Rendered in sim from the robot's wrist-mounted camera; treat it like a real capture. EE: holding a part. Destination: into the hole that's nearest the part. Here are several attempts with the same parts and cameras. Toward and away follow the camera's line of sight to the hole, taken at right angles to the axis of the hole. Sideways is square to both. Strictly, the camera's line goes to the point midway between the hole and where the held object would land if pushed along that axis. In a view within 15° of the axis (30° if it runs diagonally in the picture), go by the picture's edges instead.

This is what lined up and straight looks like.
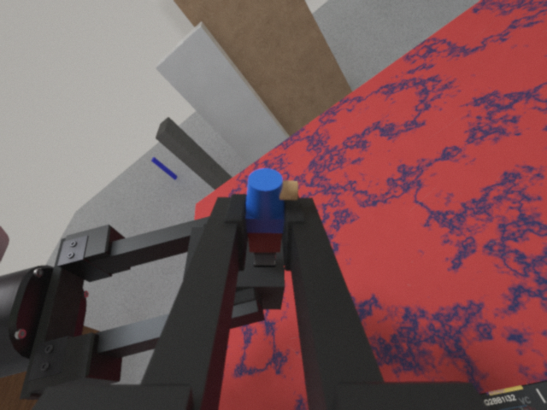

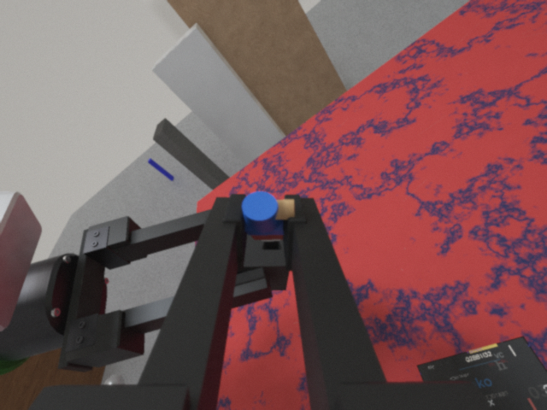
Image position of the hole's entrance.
[271, 244]

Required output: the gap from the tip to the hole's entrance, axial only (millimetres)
15.6 mm

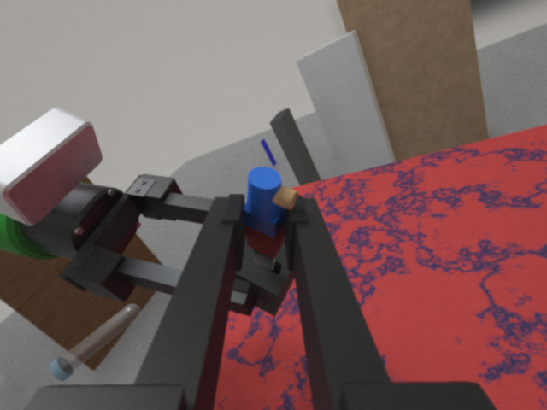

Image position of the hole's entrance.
[272, 265]

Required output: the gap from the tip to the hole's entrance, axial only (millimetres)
7.7 mm

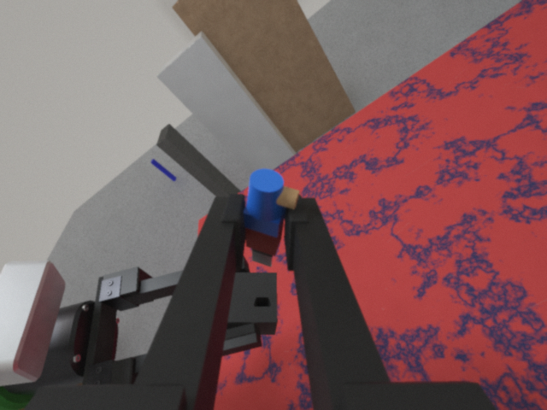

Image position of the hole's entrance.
[262, 301]

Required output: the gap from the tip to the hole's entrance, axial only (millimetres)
63.1 mm

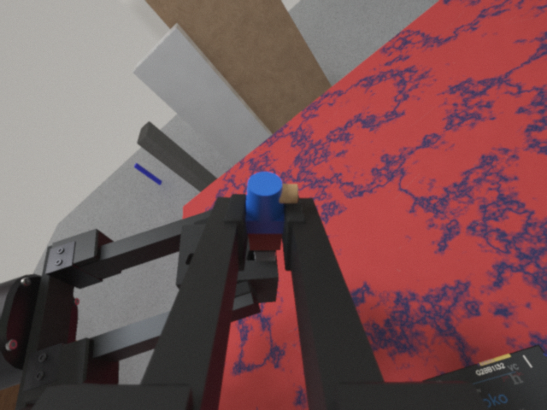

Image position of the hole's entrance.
[257, 254]

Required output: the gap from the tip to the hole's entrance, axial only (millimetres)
0.7 mm

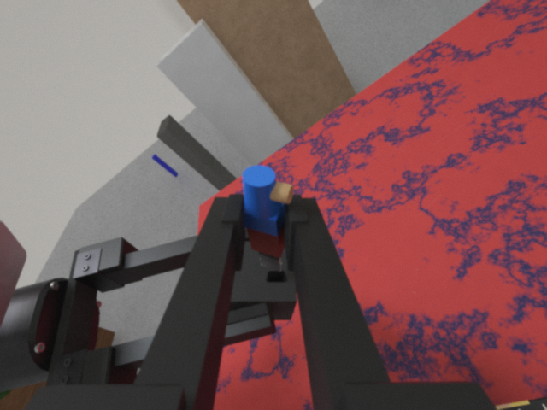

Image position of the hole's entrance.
[276, 276]

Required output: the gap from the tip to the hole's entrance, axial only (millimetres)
9.9 mm

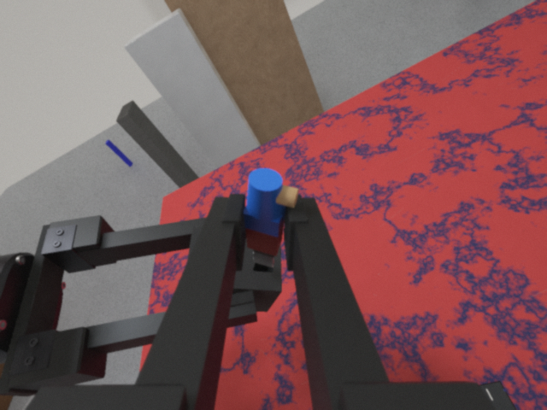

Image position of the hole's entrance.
[263, 266]

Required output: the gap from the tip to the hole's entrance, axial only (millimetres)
11.3 mm

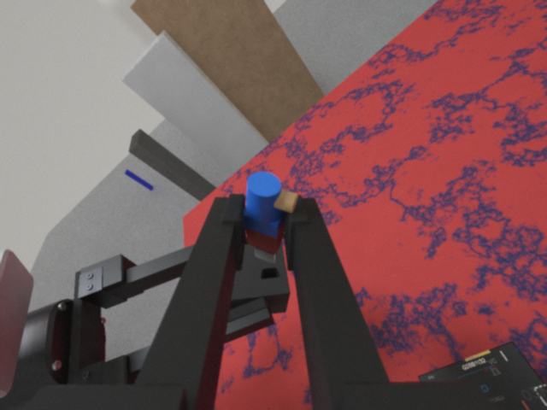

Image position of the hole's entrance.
[270, 273]

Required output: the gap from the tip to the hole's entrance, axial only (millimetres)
26.9 mm
